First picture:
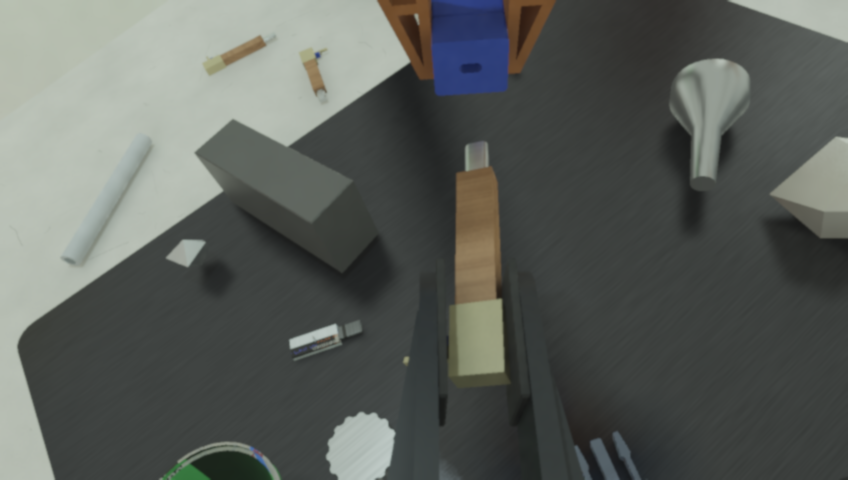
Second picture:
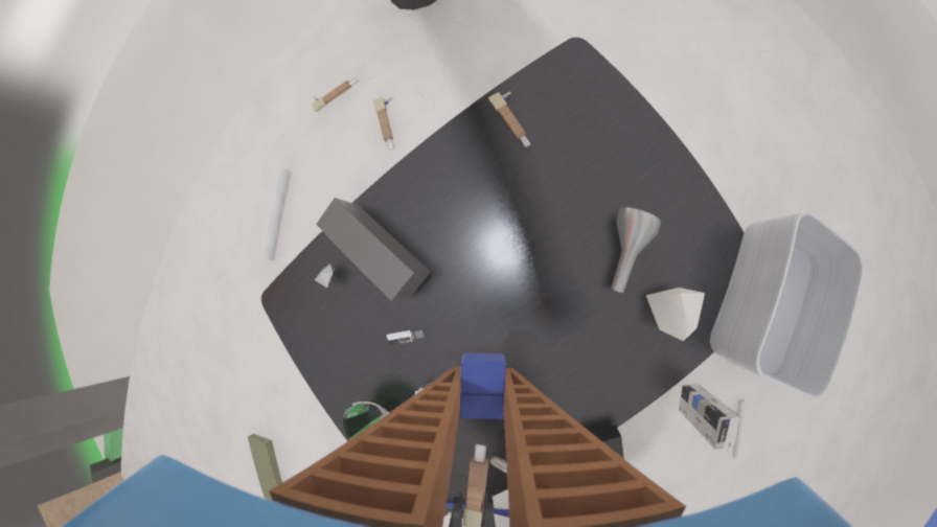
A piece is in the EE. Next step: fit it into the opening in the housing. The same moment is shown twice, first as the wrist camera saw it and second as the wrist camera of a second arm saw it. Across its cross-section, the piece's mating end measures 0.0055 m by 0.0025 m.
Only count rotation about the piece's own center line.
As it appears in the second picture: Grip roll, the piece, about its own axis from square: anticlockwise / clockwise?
clockwise

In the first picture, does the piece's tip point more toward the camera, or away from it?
away
